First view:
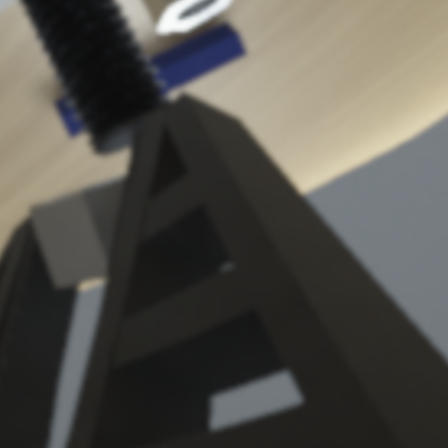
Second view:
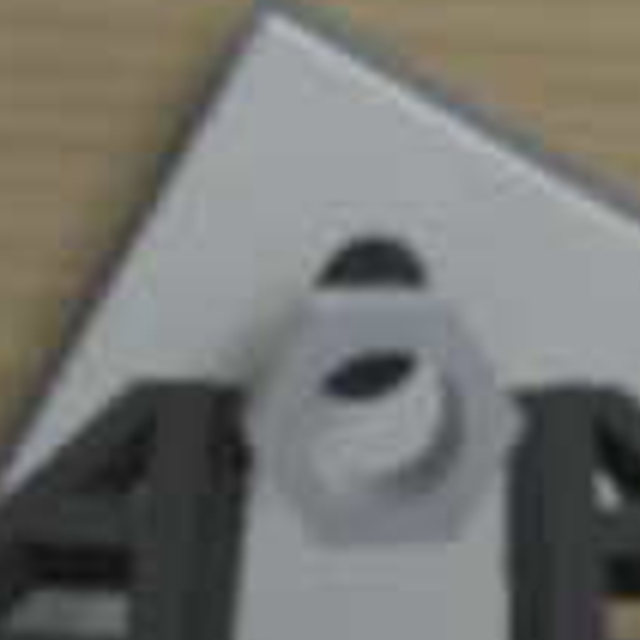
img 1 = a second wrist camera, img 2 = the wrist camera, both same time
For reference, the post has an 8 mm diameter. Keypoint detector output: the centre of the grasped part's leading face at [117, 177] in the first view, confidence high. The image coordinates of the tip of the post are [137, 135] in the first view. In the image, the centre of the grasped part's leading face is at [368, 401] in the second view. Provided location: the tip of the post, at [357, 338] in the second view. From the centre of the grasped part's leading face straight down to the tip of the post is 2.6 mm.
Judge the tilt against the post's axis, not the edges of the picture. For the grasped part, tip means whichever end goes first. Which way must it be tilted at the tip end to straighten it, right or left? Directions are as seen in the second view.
right
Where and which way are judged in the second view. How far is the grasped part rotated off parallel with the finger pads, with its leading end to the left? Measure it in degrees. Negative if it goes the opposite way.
+11
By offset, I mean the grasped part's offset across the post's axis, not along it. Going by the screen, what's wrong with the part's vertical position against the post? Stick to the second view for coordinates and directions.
It's low
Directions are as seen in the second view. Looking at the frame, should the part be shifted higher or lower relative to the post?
Higher
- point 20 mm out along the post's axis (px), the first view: [257, 352]
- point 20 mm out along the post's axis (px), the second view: [330, 413]
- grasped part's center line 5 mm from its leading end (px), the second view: [381, 421]
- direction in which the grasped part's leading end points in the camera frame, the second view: [-0.19, 0.07, 0.98]
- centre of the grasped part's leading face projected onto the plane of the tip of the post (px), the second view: [370, 392]
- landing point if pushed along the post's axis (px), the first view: [102, 148]
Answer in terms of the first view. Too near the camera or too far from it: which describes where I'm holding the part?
Too near the camera.
